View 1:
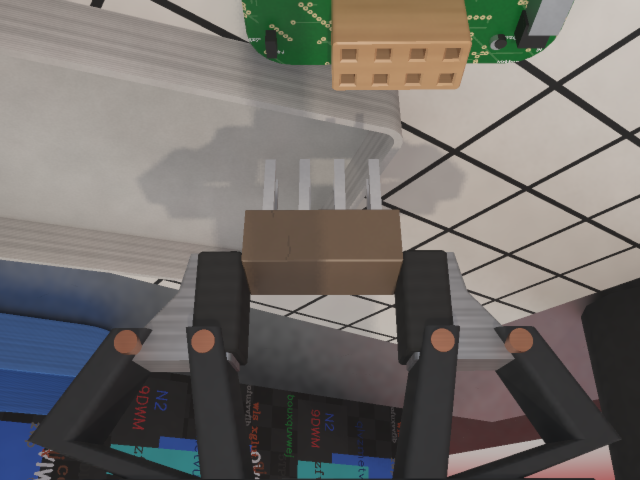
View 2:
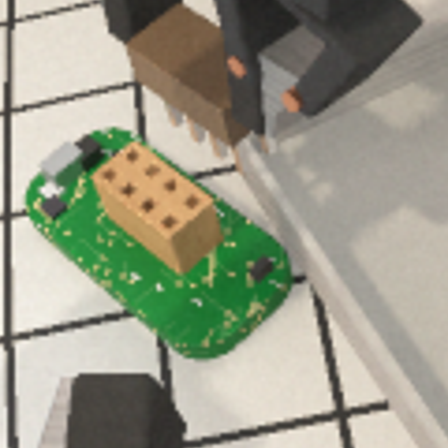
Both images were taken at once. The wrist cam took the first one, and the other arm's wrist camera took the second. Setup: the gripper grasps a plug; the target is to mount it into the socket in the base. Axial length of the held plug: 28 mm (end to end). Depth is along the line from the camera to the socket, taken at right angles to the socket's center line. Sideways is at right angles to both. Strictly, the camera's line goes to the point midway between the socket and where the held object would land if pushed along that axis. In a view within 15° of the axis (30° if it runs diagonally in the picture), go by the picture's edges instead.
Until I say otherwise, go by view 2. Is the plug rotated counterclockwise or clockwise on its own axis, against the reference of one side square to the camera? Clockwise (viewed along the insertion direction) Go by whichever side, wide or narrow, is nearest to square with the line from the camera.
Counterclockwise
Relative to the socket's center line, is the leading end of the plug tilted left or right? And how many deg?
1 degree right
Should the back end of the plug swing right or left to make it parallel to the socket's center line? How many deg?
1 degree right
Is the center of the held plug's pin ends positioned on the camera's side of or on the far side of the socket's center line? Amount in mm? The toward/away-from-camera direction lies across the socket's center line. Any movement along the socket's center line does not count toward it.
10 mm to the camera's side
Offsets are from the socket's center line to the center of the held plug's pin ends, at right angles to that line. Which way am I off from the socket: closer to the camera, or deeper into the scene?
Closer to the camera.
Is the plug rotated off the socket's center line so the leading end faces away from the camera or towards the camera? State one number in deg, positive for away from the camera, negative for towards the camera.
1
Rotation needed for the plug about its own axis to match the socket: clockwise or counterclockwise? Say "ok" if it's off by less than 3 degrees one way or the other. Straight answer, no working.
ok
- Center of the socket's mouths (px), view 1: x=398, y=68
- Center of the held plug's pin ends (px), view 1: x=322, y=172
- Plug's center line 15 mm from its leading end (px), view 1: x=322, y=225
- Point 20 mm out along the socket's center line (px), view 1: x=405, y=134
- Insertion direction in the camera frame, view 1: [0.00, -0.88, 0.48]
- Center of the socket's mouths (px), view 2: x=150, y=186
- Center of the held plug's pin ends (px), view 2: x=222, y=136
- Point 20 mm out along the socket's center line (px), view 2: x=132, y=135
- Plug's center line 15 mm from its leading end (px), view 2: x=210, y=94
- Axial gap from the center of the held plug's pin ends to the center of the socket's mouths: 21 mm
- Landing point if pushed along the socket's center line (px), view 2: x=236, y=190
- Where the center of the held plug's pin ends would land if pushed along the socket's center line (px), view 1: x=321, y=106
